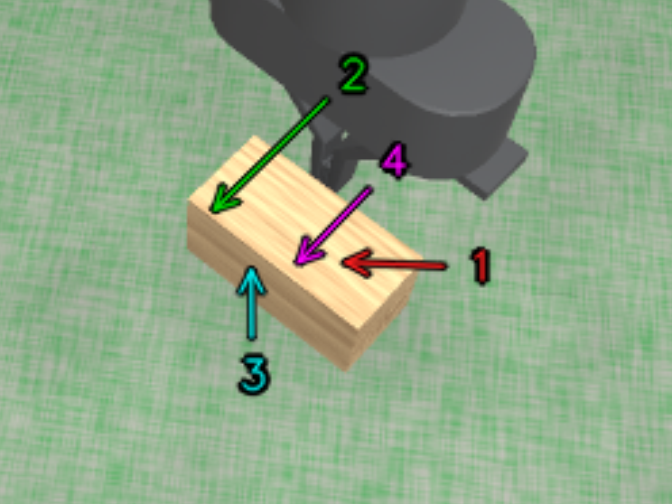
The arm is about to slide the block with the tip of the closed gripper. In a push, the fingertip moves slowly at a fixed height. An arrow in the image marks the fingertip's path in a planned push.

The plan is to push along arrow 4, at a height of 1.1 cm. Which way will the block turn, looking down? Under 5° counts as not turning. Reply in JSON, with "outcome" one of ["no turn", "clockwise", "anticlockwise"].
{"outcome": "no turn"}
